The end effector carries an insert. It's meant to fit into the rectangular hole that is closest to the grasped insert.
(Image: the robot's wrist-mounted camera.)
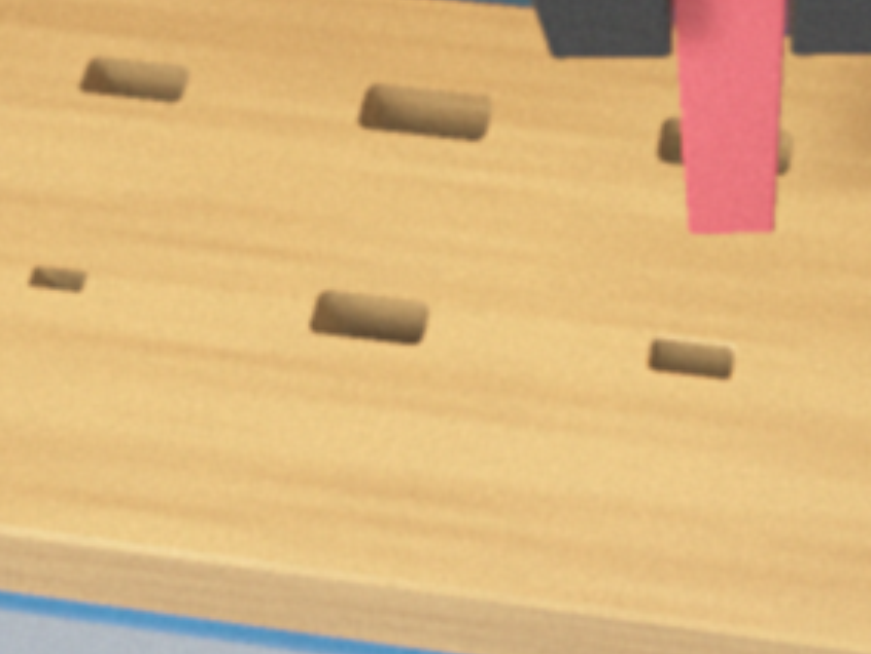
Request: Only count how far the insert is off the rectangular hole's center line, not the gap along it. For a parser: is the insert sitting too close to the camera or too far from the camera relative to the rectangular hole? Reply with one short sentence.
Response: It is too far from the camera.
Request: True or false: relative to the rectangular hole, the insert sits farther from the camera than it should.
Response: True
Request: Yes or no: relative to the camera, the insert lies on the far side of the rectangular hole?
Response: Yes
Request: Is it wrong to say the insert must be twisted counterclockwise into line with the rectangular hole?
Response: Yes
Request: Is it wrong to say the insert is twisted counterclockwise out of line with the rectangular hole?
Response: No
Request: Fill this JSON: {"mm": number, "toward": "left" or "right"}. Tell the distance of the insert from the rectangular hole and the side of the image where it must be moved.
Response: {"mm": 5.0, "toward": "left"}
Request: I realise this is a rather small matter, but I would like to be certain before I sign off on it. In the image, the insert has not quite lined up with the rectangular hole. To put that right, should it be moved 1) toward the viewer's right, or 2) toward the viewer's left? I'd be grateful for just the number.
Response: 2
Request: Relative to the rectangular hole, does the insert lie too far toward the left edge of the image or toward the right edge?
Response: It lies too far toward the right edge.
